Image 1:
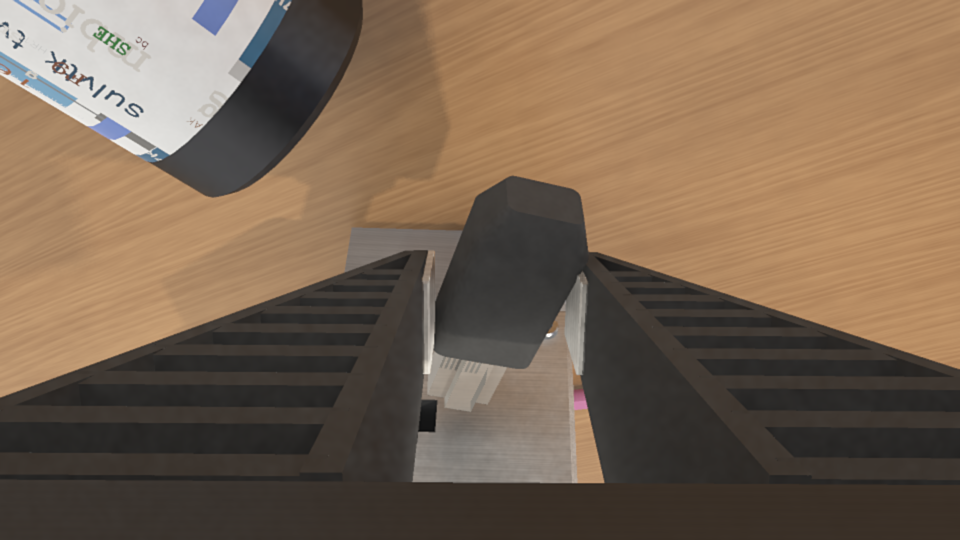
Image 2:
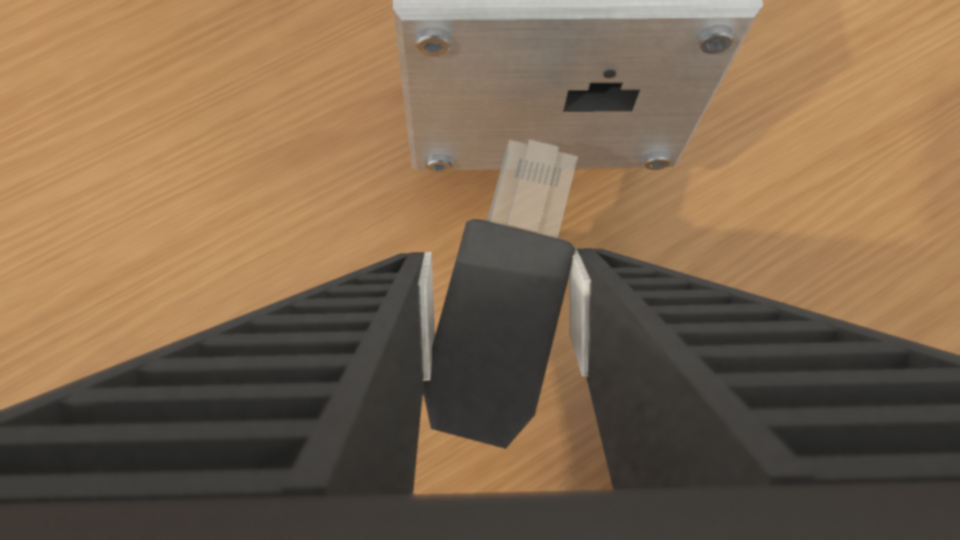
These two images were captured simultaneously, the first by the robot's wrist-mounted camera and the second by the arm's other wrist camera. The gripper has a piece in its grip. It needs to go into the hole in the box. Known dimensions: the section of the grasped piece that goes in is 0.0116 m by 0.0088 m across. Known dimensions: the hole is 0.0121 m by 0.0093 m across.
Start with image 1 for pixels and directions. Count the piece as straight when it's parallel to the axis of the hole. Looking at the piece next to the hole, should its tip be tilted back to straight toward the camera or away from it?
Its tip should be tilted back away from the camera.
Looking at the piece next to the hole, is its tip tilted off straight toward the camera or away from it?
Its tip is tilted off toward the camera.
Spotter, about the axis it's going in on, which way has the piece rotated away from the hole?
Counterclockwise
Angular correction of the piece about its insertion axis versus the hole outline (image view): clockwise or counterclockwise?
clockwise
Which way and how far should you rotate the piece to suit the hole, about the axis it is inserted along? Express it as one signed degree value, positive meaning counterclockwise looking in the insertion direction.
-2°
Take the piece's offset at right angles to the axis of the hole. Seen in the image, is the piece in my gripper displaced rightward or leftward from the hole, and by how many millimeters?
Rightward, 10.3 mm
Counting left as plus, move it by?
10.3 mm
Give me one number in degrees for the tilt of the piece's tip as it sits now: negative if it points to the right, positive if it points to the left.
+17°
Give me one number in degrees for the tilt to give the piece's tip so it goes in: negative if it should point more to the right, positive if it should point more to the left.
-17°
